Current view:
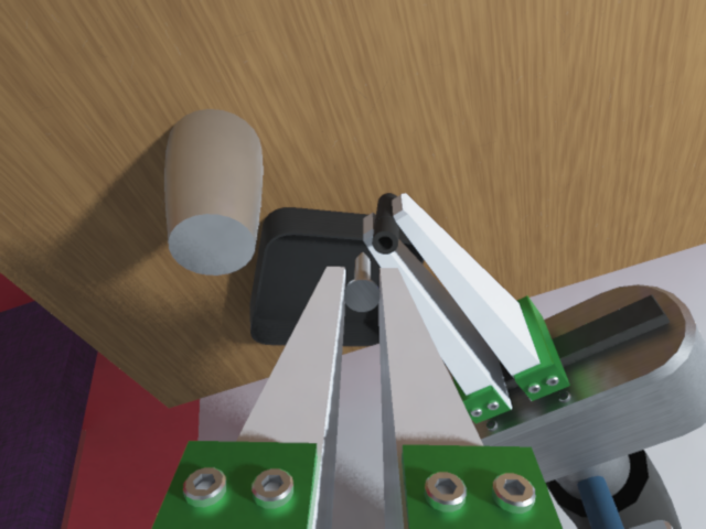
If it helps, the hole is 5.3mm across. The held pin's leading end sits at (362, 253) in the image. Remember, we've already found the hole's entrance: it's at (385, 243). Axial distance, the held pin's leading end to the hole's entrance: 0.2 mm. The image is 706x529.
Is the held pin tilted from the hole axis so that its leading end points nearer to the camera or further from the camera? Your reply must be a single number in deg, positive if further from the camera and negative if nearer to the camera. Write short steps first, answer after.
If it were straight, the held pin would be seen about 30° from end-on
It's seen about 24° from end-on
Its rear end leans 30 - 24 = 6° nearer to the camera, so its leading end points further from the camera
So: +6
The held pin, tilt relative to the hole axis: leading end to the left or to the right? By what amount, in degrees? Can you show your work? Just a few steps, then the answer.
Leading end at (362, 253)
30 mm back along its center line: (362, 294)
If it were straight, that would be at (354, 302)
The difference has a component of 6.7 px to the right
At about 3.43 px/mm, that's 6.7 / 3.43 = 2.0 mm
Its rear end leans asin(2.0 / 30) = 4° that way, so its leading end points to the left
So: 4 degrees left
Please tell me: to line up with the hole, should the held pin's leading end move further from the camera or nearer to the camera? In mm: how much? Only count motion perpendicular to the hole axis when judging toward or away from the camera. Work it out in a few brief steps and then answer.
Leading end at (362, 253), hole at (385, 243)
Gap along the axis ≈ 0.2 mm
Pushed straight in, it lands at (362, 252)
Its miss has a component of 12.5 px further from the camera
Scale that way ≈ 2.58 px/mm
Offset = 12.5 / 2.58 = 4.8 mm
So: 4.8 mm nearer
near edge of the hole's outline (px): (386, 236)
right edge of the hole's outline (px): (392, 244)
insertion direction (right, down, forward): [0.09, -0.53, 0.84]
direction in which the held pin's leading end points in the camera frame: [0.01, -0.45, 0.89]
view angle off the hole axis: 28 degrees
